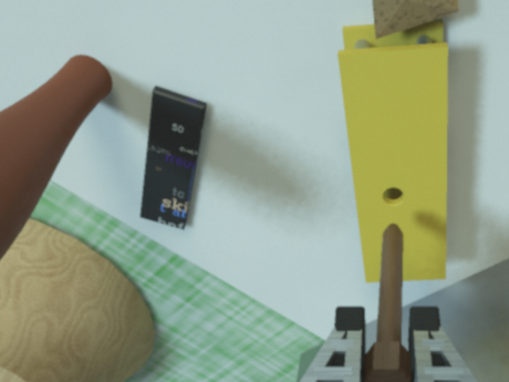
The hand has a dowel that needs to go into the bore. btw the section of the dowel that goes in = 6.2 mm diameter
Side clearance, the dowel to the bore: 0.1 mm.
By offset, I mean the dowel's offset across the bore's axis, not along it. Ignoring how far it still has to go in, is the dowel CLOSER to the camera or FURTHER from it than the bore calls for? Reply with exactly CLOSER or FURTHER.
FURTHER

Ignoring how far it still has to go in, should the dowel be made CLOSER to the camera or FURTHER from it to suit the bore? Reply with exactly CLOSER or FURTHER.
CLOSER

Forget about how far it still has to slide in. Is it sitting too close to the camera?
No

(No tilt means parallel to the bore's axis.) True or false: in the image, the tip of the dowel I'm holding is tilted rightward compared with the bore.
True
